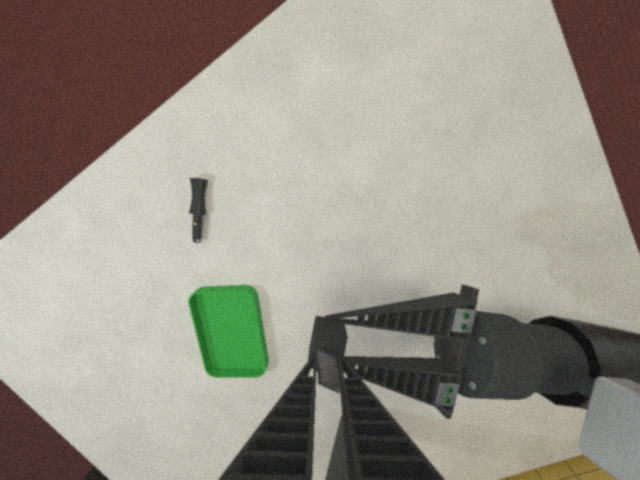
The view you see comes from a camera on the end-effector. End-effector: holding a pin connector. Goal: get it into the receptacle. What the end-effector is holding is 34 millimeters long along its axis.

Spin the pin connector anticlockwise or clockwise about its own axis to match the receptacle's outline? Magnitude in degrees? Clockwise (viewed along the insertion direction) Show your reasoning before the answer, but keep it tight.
Across its tip, its midline runs from [318, 349] to [331, 355]
Matched to the receptacle, that would run from [318, 351] to [331, 353]
So it's rolled about 16° clockwise
So: 16 degrees anticlockwise

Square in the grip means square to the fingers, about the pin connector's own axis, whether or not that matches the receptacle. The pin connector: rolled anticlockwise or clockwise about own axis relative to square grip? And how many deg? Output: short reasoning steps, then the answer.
Across its tip, its midline runs from [318, 349] to [331, 355]
Square in the fingers, that would run from [318, 352] to [332, 352]
So it's rolled about 25° clockwise
So: 25 degrees clockwise

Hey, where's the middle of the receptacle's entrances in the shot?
[331, 351]

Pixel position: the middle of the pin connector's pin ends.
[325, 352]

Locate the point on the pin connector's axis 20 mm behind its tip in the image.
[327, 370]

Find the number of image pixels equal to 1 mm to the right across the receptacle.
1.6

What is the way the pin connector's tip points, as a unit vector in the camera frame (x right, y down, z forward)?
[-0.05, -0.06, 1.00]

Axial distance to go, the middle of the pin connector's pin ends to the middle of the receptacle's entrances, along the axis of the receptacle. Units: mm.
0.4 mm

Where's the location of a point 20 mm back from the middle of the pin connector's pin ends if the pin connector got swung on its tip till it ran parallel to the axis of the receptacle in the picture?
[325, 370]

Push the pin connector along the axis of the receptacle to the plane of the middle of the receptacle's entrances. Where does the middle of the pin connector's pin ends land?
[325, 352]

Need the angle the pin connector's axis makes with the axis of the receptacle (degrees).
3
